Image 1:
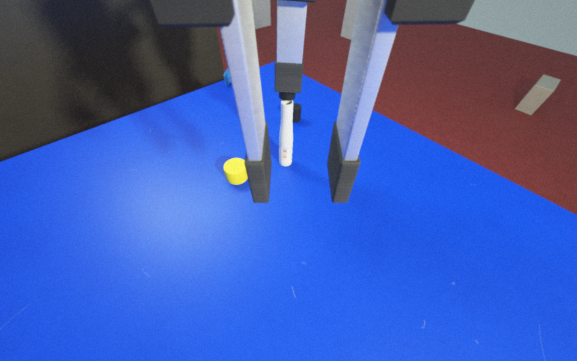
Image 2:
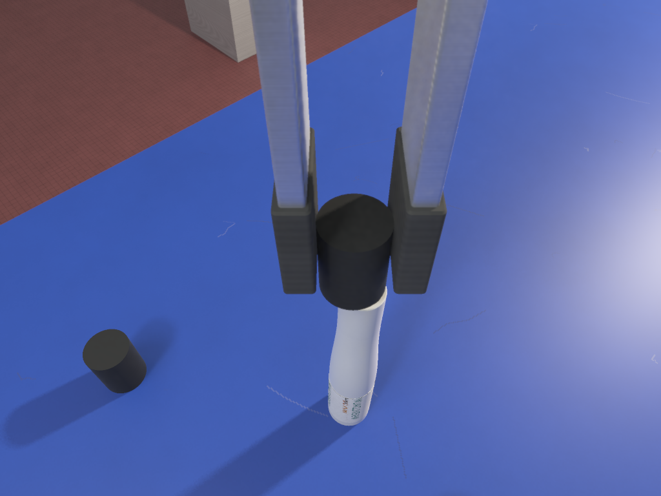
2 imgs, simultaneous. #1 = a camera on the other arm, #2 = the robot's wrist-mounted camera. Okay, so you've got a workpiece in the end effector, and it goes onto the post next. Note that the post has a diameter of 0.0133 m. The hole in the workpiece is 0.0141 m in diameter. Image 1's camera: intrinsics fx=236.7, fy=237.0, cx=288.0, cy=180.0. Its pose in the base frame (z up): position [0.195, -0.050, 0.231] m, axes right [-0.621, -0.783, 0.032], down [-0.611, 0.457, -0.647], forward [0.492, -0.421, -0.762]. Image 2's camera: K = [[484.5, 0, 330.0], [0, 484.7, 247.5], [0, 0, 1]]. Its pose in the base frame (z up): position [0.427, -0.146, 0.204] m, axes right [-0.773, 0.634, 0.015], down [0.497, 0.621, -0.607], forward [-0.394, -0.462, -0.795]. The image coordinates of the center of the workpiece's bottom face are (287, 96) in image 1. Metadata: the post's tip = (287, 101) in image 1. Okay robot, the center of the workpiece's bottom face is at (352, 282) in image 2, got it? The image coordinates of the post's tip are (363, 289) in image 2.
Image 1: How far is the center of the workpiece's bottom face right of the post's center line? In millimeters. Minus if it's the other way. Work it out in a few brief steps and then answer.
Lower end at (287, 96), post at (287, 101)
Gap along the axis ≈ 4.2 mm
Pushed straight on, it lands at (286, 100)
Its miss has a component of 0.3 px left
Scale that way ≈ 0.92 px/mm
Offset = 0.3 / 0.92 = 0.3 mm
=> -0.3

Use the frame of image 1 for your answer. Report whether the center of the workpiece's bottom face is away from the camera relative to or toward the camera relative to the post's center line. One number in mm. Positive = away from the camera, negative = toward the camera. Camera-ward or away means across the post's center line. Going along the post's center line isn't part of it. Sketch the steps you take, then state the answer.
Image 1: lower end at (287, 96), post at (287, 101)
Image 2: lower end at (352, 282), post at (363, 289)
Let g be the gap along the axis, d the offset away from image 1's camera, and s the offset to the right in image 1
s ≈ -0.3 mm
In image 1 it looks 5.2 mm out along the axis: 0.85 g + 0.52 d = 5.2
In image 2 it looks -3.1 mm across the axis (right is positive): -0.99 d - 0.15 s = -3.1
Solving: g = 4.2 mm, d = 3.2 mm
=> 3.2

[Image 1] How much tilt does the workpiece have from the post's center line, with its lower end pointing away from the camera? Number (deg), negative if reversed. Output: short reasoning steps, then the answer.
Lower end at (287, 96)
10 mm back along its center line: (287, 87)
If it were straight, that would be at (287, 87)
The difference has a component of 0.1 px away from the camera
At about 0.49 px/mm, that's 0.1 / 0.49 = 0.2 mm
Its top leans asin(0.2 / 10) = 1° that way, so its lower end points toward the camera
=> -1

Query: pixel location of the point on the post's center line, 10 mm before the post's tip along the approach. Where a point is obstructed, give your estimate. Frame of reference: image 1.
(287, 93)

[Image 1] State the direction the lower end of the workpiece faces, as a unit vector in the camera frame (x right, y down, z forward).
[-0.05, 0.67, 0.74]

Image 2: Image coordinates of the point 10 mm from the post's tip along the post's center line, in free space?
(365, 268)

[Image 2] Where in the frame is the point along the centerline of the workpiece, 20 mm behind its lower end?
(354, 234)

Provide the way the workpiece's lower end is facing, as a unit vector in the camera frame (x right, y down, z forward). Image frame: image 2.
[0.01, 0.62, 0.78]

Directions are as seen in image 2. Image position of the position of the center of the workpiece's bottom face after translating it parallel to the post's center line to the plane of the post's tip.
(351, 290)
